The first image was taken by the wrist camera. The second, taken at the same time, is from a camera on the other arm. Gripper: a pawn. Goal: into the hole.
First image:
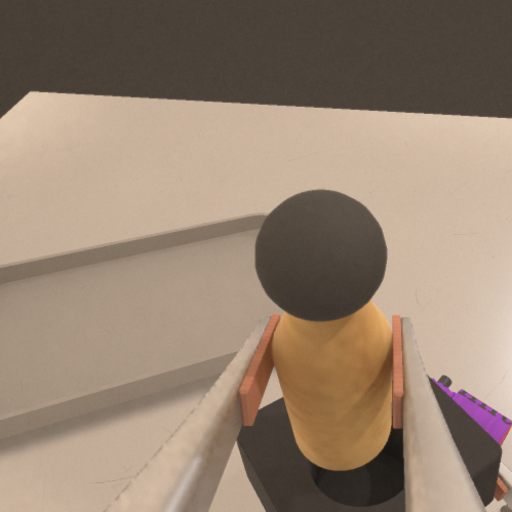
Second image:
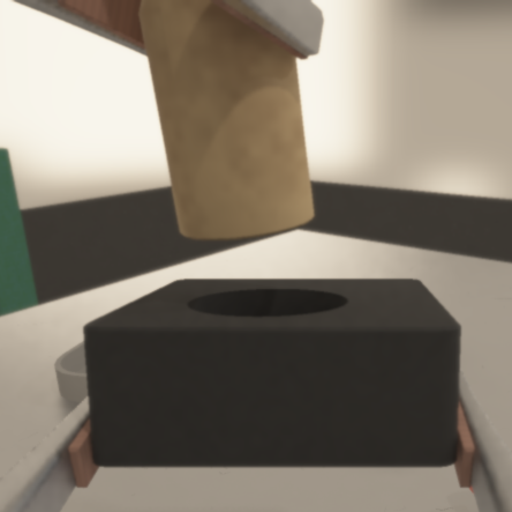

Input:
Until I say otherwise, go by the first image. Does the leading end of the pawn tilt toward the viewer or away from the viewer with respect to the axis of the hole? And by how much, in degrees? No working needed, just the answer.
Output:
away, 11 deg
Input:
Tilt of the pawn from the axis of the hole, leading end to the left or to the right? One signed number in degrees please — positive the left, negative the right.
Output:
0
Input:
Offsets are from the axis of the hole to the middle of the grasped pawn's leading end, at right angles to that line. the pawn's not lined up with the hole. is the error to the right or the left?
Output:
to the left
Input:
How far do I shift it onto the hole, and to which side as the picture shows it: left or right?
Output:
4.5 mm to the right
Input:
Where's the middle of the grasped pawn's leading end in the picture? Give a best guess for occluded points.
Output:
(342, 422)
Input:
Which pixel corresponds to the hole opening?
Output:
(363, 453)
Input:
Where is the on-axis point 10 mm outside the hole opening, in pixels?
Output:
(361, 430)
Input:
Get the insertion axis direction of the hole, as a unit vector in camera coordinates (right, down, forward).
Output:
[0.03, 0.82, 0.57]
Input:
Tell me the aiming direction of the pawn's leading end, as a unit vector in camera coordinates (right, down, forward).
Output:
[0.01, 0.70, 0.72]
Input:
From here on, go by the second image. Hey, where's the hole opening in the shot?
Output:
(269, 300)
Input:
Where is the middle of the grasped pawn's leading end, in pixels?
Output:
(248, 224)
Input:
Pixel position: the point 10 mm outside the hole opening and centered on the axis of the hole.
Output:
(268, 247)
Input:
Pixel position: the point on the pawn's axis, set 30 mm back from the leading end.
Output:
(222, 50)
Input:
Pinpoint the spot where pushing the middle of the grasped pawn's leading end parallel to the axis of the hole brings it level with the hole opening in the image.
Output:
(250, 298)
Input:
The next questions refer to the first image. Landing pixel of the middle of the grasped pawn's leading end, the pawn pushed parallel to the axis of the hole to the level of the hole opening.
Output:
(346, 455)
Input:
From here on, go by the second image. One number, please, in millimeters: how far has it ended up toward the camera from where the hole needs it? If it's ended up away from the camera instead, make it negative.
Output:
-2.8 mm
